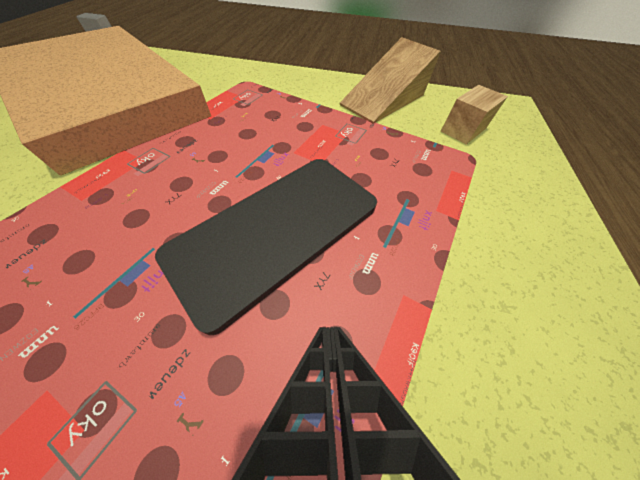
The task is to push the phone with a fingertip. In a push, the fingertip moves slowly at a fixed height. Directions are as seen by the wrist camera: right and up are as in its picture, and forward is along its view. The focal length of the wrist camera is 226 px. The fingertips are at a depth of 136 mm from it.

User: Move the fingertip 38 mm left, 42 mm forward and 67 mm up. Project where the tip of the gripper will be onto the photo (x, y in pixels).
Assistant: (279, 225)

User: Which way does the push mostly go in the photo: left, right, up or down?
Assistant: up

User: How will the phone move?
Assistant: It slides along with almost no turn.

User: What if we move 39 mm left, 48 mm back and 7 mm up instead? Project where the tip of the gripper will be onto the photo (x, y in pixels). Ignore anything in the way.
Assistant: (235, 365)

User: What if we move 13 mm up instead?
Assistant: (329, 312)

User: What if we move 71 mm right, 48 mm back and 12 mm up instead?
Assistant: (515, 352)
